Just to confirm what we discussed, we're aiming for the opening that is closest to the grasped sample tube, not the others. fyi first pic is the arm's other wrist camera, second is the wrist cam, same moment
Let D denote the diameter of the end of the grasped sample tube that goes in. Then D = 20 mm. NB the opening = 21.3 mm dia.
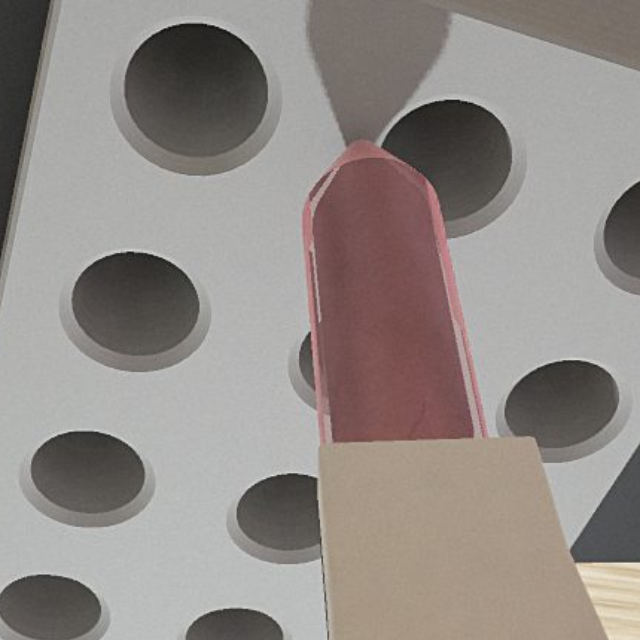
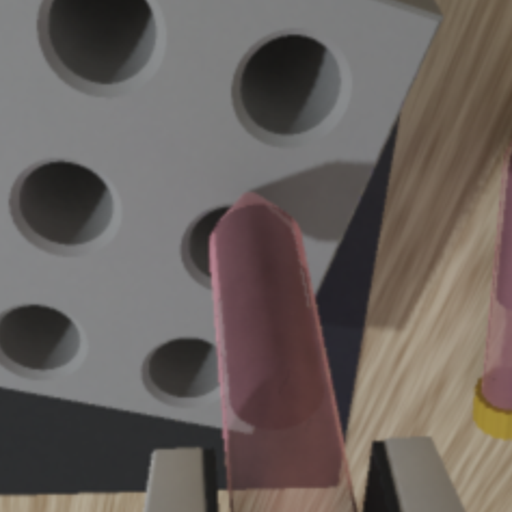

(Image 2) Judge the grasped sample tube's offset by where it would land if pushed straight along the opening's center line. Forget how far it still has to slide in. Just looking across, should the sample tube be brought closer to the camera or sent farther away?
farther away
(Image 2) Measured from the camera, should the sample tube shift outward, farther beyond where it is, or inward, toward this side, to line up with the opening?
Outward
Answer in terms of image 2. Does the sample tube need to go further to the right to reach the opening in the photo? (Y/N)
N
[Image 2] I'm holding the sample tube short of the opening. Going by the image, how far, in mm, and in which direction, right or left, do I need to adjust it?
5 mm, left
